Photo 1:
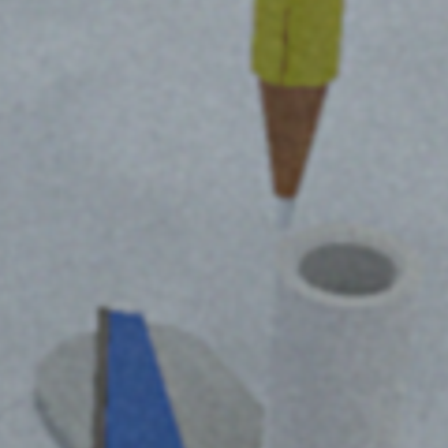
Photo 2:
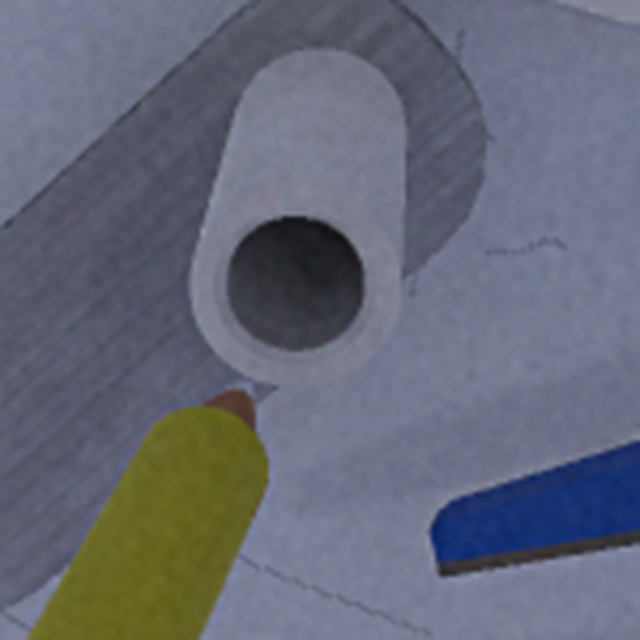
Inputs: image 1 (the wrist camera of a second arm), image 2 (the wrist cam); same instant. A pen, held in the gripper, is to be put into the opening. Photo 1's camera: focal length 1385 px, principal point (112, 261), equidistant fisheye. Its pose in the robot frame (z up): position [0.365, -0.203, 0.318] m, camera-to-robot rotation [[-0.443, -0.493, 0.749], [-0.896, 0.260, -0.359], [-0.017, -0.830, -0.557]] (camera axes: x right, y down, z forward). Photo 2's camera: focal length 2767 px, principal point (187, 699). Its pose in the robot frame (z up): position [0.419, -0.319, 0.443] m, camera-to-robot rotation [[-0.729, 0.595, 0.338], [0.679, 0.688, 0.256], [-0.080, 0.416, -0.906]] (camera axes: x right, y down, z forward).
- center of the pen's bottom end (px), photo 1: (282, 233)
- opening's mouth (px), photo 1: (348, 263)
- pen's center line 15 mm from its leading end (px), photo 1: (291, 110)
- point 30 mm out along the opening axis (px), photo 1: (369, 11)
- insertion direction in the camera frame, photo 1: [0.02, 0.83, 0.56]
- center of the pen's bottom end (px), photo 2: (246, 386)
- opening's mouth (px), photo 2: (295, 287)
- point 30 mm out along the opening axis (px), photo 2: (275, 409)
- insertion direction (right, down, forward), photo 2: [0.08, -0.42, 0.91]
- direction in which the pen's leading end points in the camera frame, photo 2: [0.18, -0.41, 0.89]
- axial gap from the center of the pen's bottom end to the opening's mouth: 0.2 mm
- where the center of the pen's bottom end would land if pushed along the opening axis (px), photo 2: (246, 385)
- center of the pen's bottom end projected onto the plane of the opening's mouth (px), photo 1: (282, 234)

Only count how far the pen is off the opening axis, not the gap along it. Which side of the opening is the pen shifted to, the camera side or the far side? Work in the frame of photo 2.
The far side, 8.7 mm.

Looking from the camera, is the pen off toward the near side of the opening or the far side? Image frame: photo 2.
Far side

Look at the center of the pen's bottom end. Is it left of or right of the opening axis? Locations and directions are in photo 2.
left

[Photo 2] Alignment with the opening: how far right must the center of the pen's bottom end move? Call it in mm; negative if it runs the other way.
2.4

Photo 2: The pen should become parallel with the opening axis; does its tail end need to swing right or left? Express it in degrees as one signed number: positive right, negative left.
6

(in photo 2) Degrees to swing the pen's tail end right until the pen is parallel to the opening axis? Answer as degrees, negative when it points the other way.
6

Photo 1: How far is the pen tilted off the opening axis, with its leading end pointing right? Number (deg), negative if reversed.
-1
